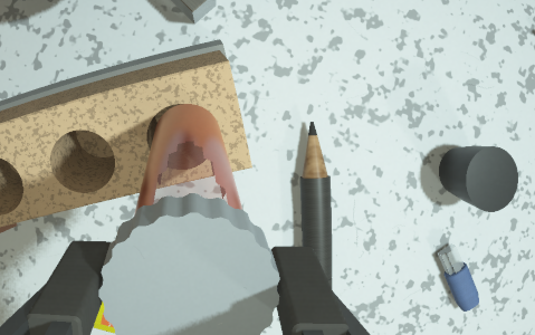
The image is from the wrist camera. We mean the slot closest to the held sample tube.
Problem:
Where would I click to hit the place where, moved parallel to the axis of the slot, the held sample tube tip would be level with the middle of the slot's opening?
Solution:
(187, 133)

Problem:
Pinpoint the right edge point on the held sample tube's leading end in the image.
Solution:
(217, 136)

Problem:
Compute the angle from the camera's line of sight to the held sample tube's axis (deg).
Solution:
13.8 degrees

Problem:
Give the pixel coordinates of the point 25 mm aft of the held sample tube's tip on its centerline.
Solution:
(188, 151)

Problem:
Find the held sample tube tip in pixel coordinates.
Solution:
(187, 135)

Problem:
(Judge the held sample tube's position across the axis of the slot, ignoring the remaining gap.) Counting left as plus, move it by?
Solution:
2.8 mm

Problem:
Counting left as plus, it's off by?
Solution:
-2.8 mm

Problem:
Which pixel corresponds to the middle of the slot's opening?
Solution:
(181, 137)

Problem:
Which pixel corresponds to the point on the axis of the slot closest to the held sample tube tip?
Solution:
(181, 139)

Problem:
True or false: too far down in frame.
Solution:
False

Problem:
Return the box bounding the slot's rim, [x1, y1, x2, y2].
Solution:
[147, 104, 215, 169]

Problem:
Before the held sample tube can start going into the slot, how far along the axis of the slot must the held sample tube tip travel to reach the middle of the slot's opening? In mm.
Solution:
Can't tell exactly when looking along the axis: about 0 to 10 mm. A look from the side would settle it.

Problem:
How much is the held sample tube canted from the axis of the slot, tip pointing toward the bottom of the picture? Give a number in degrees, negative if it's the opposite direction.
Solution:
+0.3
